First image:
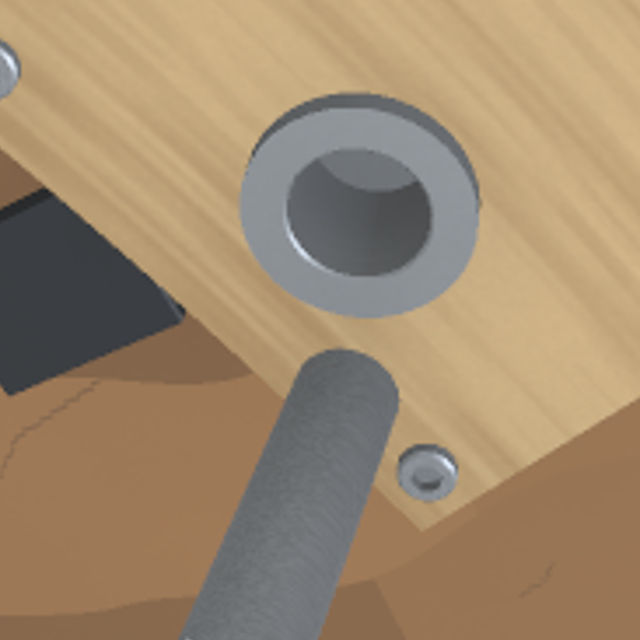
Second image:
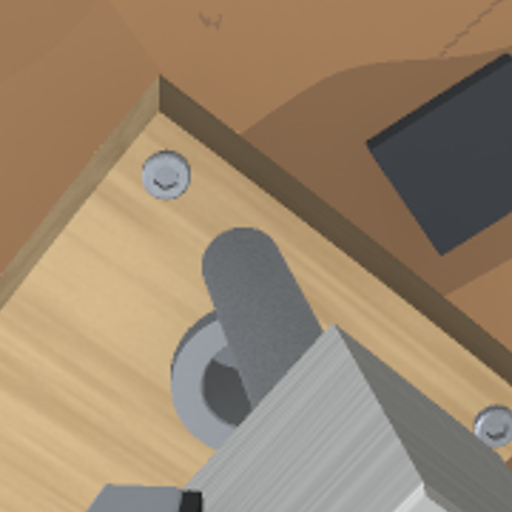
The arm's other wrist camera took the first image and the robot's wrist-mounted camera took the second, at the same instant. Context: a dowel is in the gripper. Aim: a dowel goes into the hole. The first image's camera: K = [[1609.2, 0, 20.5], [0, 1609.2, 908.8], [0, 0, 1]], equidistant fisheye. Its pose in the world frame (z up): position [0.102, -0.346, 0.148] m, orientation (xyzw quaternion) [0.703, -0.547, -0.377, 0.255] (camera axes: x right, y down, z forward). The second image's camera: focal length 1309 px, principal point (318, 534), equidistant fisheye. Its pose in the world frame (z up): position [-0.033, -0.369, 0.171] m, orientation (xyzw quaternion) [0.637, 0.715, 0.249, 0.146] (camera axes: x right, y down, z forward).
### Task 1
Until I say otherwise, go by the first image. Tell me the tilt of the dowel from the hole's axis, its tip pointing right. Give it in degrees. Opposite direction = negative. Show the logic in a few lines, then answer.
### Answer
Tip at (350, 386)
30 mm back along its center line: (269, 589)
If it were straight, that would be at (310, 597)
The difference has a component of 41.5 px left
At about 13.11 px/mm, that's 41.5 / 13.11 = 3.2 mm
Its rear end leans asin(3.2 / 30) = 6° that way, so its tip points right
Final answer: 6
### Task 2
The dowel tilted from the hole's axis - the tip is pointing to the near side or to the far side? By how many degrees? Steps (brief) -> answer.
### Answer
If it were straight, the dowel would be seen about 33° from end-on
It's seen about 34° from end-on
Its rear end leans 34 - 33 = 1° to the far side, so its tip points to the near side
Final answer: Near side, 1 degree
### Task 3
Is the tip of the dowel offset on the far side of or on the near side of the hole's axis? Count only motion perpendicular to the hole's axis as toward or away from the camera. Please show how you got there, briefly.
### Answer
The first image: tip at (350, 386), hole at (358, 216)
The second image: tip at (239, 260), hole at (251, 386)
Let g be the gap along the axis, d the offset away from the first image's camera, and s the offset to the right in the first image
s ≈ 2.0 mm
In the first image it looks 15.4 mm out along the axis: 0.46 g + 0.89 d - 0.01 s = 15.4
In the second image it looks -15.1 mm out along the axis: 0.45 g - 0.88 d - 0.14 s = -15.1
Solving: g = 0.5 mm, d = 17.1 mm
Final answer: Far side
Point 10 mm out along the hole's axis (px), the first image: (347, 271)
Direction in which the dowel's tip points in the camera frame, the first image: [0.35, -0.75, 0.56]
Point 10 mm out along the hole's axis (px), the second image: (256, 423)
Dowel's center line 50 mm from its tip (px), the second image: (332, 462)
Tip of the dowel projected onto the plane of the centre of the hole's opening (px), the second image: (239, 259)
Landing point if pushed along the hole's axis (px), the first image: (350, 383)
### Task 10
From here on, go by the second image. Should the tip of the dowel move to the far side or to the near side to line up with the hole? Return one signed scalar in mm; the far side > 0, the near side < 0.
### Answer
17.1
